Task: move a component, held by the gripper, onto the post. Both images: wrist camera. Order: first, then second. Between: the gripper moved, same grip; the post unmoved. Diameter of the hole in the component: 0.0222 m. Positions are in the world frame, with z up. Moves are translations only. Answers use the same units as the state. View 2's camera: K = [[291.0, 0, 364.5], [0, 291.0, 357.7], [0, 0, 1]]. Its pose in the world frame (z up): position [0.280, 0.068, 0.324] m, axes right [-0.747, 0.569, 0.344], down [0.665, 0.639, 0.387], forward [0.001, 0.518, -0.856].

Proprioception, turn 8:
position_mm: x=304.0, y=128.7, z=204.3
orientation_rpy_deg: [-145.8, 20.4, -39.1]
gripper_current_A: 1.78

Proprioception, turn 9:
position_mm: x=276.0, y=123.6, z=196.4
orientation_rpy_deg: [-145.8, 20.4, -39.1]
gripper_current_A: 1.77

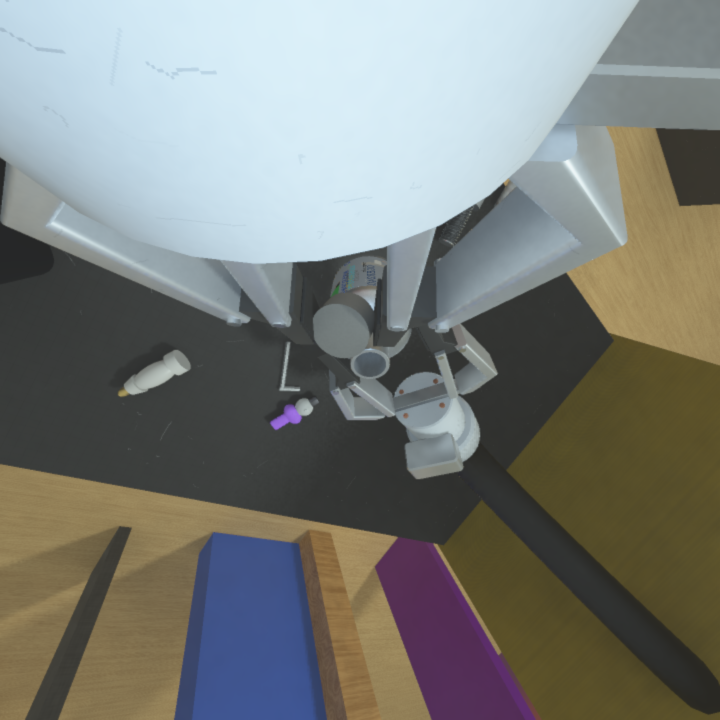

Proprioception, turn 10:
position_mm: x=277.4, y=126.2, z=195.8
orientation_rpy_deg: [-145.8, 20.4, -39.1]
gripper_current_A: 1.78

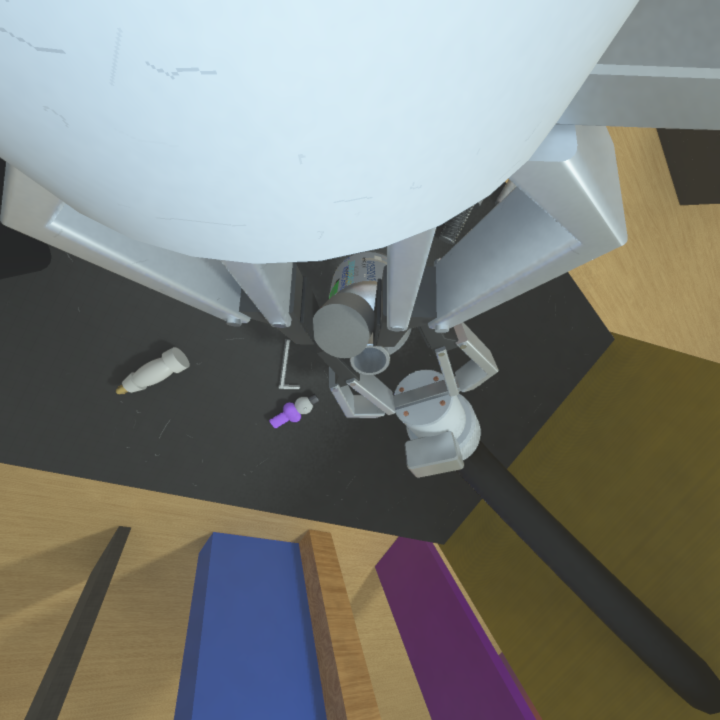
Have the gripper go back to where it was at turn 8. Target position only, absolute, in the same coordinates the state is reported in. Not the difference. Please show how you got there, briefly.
Now at x=277.4, y=126.2, z=195.8
Move by x=26.6, y=2.5, z=8.5
x: 277.4 + 26.6 = 304.0
y: 126.2 + 2.5 = 128.7
z: 195.8 + 8.5 = 204.3
So: x=304.0, y=128.7, z=204.3

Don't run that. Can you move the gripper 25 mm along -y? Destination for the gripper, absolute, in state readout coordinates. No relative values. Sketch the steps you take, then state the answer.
Now at x=277.4, y=126.2, z=195.8
Move by x=0.0, y=-25.0, z=0.0
x: 277.4 + 0.0 = 277.4
y: 126.2 - 25.0 = 101.2
z: 195.8 + 0.0 = 195.8
So: x=277.4, y=101.2, z=195.8

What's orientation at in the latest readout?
[-145.8, 20.4, -39.1]
